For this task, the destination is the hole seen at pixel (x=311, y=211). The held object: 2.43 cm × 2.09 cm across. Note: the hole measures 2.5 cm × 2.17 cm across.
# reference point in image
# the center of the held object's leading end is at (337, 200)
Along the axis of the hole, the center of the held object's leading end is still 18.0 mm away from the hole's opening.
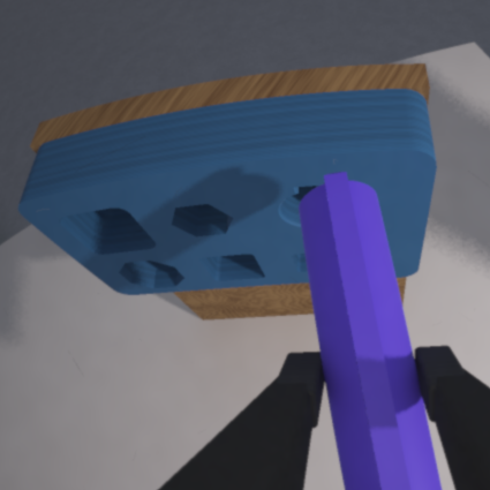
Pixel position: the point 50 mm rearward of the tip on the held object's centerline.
(373, 387)

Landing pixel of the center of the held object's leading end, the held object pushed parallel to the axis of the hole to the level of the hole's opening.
(336, 149)

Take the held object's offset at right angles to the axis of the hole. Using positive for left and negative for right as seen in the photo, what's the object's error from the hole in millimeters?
-8 mm

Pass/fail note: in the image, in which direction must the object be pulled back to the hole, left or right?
Left

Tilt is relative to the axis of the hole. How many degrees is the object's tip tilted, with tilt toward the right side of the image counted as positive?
-8°

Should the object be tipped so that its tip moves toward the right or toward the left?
Its tip should move toward the right.

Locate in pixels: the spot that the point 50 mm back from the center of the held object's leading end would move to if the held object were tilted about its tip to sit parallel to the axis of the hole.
(342, 390)

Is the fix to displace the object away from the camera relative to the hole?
Yes
